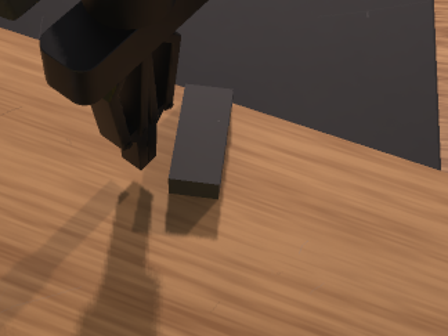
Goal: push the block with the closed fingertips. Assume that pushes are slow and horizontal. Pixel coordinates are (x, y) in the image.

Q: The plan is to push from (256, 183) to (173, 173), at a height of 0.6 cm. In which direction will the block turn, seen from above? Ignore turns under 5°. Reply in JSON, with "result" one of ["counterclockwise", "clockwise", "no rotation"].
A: {"result": "clockwise"}
